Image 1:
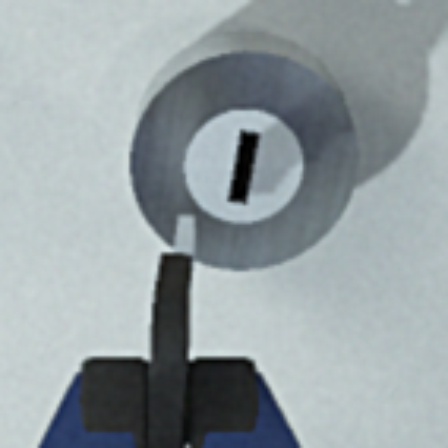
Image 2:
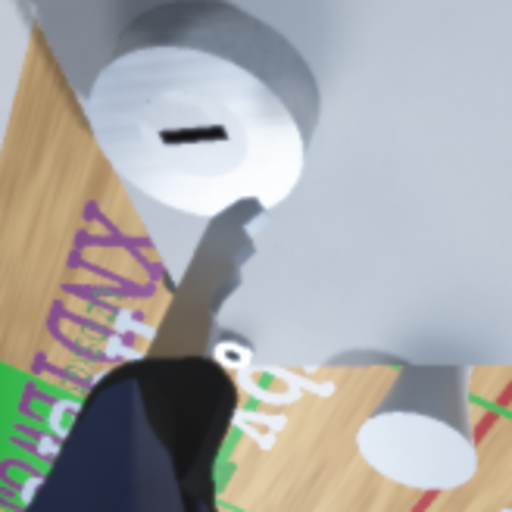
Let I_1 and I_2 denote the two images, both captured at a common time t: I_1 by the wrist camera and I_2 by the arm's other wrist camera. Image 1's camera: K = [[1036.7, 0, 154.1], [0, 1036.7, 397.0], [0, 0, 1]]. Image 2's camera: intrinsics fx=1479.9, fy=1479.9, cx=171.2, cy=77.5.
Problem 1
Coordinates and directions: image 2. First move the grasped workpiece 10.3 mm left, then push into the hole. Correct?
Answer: No. Swing the grasped workpiece's tail end 2 degrees right and 5 degrees towards the camera, pivoting on its tip. Turn it 7 degrees clockwise, as seen from its tail end. Then make that move, and push it straight in.
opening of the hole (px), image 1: [243, 167]
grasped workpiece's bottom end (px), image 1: [186, 243]
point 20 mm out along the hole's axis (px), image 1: [250, 233]
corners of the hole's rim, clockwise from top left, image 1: [240, 129], [260, 132], [247, 204], [226, 201]
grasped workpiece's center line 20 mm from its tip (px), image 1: [179, 304]
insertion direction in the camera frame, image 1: [0.03, -0.55, 0.84]
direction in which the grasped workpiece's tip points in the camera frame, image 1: [0.07, -0.47, 0.88]
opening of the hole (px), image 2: [193, 135]
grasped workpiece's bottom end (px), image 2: [252, 200]
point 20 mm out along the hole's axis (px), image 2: [143, 243]
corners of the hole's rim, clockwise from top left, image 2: [157, 130], [223, 124], [230, 139], [164, 145]
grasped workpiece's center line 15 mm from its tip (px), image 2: [210, 291]
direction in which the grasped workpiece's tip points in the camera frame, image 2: [0.37, -0.67, 0.64]
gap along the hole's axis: 6.9 mm
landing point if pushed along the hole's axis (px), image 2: [266, 164]
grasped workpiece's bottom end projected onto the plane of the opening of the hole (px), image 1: [187, 221]
